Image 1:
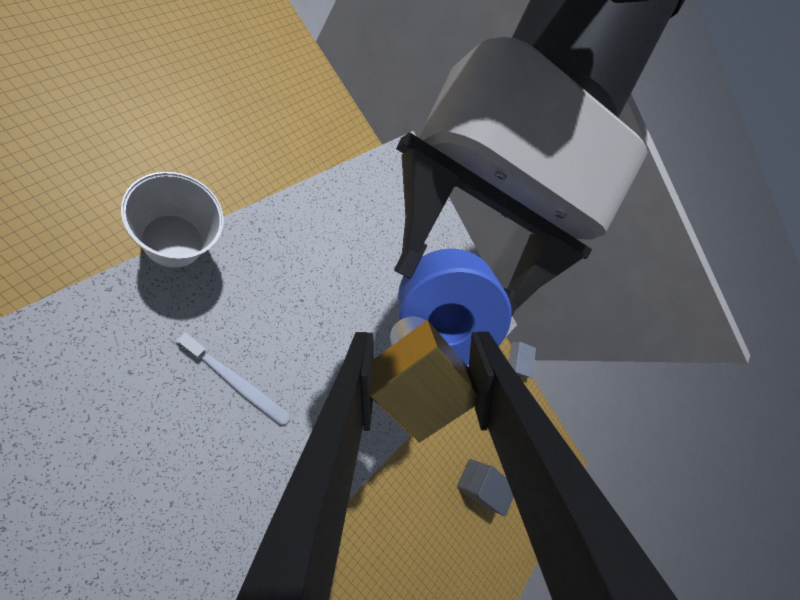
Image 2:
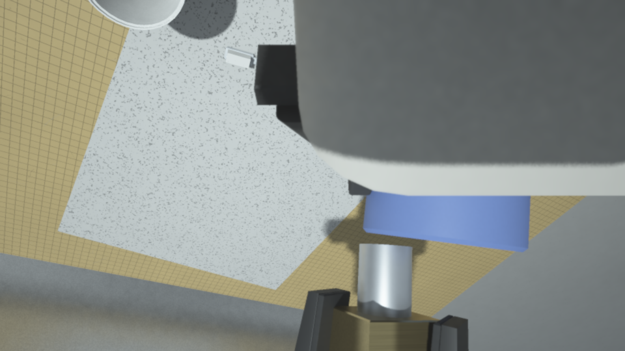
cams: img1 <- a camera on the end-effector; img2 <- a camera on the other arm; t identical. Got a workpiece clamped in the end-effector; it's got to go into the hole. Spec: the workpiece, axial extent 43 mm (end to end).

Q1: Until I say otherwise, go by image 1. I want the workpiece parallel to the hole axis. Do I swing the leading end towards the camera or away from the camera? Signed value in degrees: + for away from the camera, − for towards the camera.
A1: -1
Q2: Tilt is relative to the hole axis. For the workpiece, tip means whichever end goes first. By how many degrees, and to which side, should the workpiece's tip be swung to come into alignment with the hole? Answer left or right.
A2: 5 degrees, right
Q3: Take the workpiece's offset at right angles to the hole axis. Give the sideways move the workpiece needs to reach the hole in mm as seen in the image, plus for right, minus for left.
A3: +17.7 mm
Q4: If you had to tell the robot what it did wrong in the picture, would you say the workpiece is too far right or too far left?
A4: I'd say it's too far left.
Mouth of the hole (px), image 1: [450, 324]
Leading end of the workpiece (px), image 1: [411, 335]
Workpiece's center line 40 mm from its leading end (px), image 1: [426, 392]
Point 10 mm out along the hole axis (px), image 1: [453, 336]
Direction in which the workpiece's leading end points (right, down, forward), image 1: [-0.09, -0.41, 0.91]
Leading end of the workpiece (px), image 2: [385, 245]
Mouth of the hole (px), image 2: [433, 240]
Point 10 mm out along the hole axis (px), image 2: [430, 271]
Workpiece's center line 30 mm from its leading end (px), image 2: [383, 332]
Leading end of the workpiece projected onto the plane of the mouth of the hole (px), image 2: [386, 234]
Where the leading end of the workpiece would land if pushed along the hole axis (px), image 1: [411, 331]
